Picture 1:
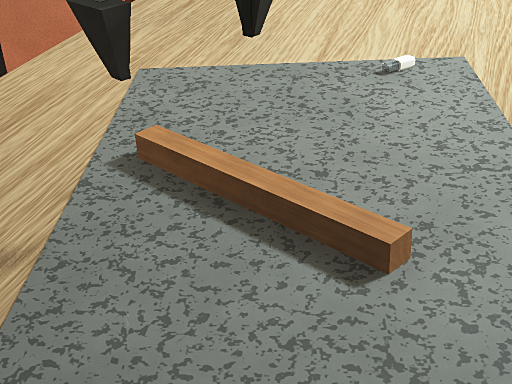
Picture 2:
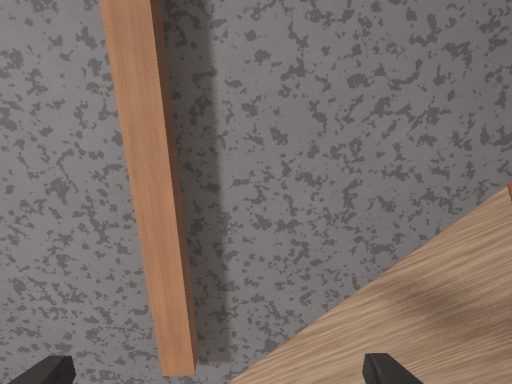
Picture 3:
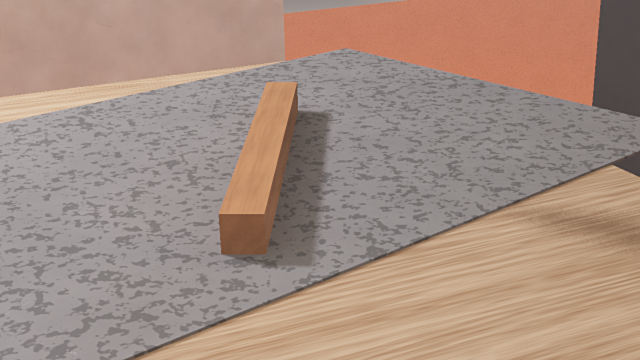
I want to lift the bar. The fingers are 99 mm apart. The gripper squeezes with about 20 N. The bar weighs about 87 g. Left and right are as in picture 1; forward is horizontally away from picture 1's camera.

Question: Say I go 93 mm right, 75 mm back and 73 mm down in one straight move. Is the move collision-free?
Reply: Yes.
